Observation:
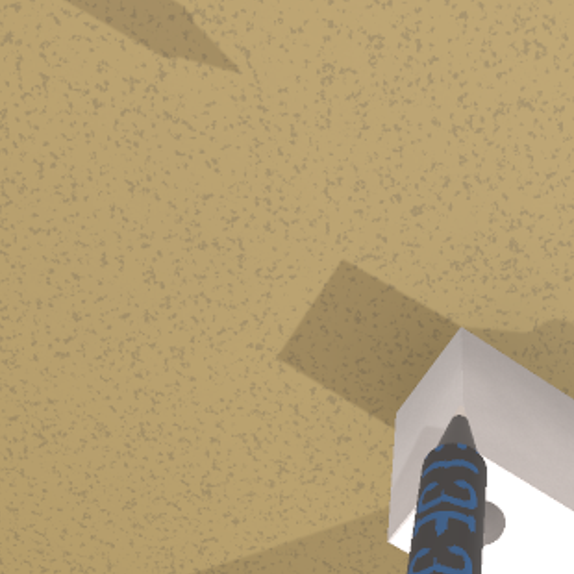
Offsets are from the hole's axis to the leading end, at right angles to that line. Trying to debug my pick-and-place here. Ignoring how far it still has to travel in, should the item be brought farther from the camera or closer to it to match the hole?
Farther

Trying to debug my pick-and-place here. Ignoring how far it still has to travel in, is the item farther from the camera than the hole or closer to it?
Closer

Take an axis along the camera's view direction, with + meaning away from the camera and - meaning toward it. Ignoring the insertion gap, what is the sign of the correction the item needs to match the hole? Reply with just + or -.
+

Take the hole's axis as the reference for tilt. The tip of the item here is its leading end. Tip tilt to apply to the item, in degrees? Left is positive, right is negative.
+3°

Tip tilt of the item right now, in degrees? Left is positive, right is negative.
-3°

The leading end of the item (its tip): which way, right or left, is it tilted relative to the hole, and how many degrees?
Right, 3°

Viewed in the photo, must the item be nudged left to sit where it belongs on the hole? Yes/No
No

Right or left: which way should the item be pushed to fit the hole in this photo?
It should be pushed to the right.

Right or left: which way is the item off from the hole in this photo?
It's off to the left.
